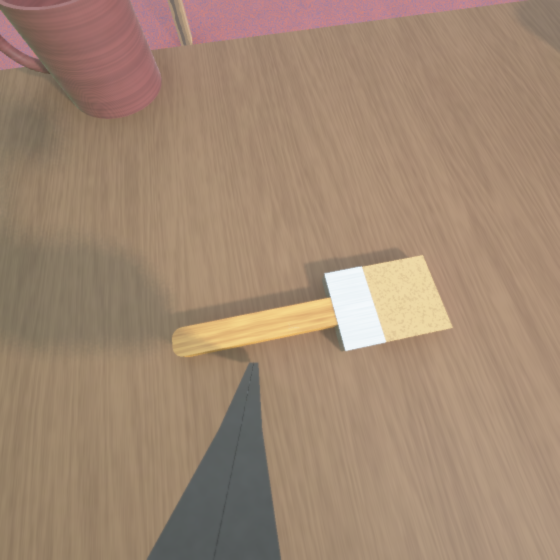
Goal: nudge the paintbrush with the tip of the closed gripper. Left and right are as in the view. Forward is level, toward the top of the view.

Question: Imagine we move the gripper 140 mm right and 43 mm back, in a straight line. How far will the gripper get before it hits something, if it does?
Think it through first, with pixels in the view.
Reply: Path of the gripper's tip: (254, 366) to (495, 444)
Height above the table: 7 mm to 7 mm
Nothing is in the way.
Answer: All the way

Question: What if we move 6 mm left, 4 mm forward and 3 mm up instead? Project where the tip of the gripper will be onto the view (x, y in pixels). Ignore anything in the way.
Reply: (243, 360)
